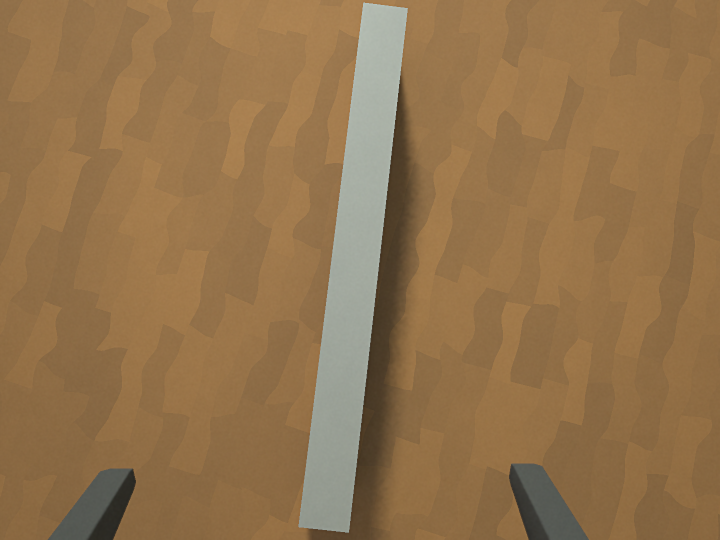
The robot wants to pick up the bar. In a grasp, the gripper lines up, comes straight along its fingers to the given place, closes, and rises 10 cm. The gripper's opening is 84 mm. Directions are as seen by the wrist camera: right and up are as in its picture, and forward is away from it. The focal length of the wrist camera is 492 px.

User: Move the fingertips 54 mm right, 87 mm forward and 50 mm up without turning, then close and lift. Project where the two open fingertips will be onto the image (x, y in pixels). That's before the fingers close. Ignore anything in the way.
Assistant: [370, 259] and [579, 258]

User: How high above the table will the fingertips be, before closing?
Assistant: 19 mm

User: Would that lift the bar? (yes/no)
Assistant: no

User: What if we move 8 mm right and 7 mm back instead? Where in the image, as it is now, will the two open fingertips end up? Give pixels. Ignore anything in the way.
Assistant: [158, 489] and [557, 483]

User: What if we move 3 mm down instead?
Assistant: [134, 491] and [509, 485]

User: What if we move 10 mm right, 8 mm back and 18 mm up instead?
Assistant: [164, 405] and [569, 401]

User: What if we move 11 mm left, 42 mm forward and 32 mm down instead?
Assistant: [161, 523] and [432, 518]

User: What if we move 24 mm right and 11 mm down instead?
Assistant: [244, 522] and [617, 517]

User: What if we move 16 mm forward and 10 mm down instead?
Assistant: [163, 487] and [491, 483]
